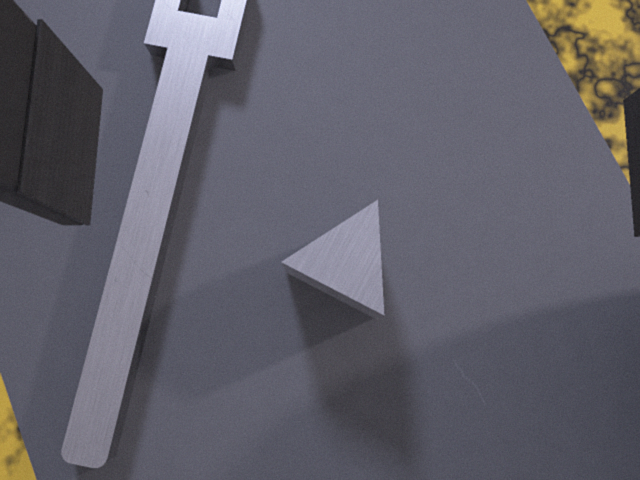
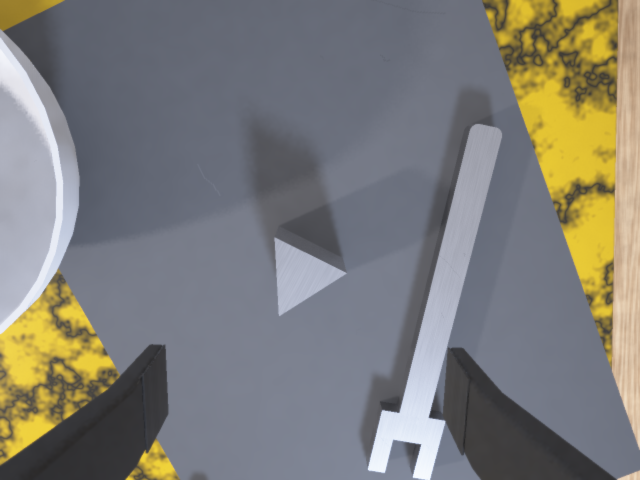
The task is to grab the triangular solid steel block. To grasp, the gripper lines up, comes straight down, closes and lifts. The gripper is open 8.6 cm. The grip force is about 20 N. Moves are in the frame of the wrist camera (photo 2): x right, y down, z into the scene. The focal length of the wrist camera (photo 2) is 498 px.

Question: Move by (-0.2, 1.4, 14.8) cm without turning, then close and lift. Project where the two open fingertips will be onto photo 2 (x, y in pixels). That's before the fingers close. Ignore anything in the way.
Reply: (238, 334) and (380, 336)

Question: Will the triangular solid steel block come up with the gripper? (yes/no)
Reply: no
